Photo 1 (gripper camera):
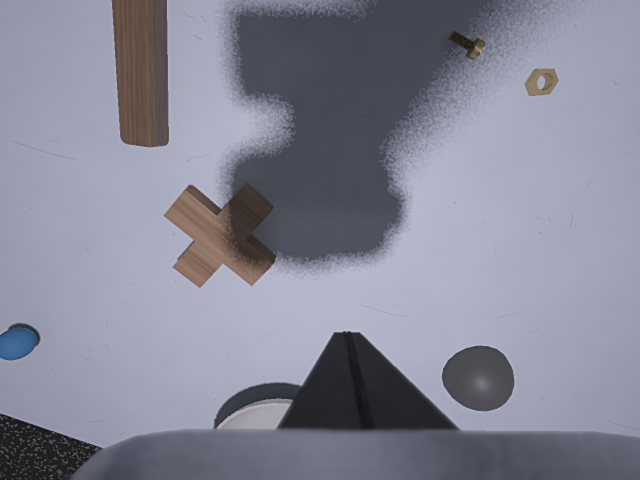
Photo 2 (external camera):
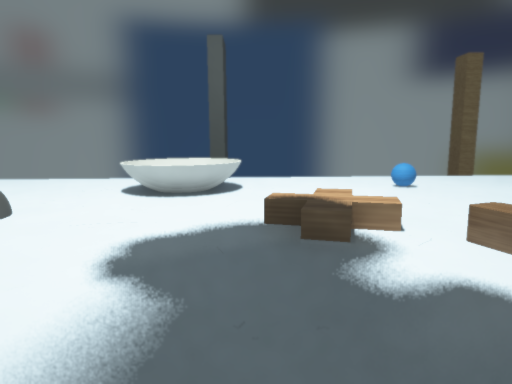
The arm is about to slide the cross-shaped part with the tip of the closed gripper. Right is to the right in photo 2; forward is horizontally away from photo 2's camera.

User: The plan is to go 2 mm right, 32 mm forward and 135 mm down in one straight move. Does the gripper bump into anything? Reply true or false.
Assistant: false
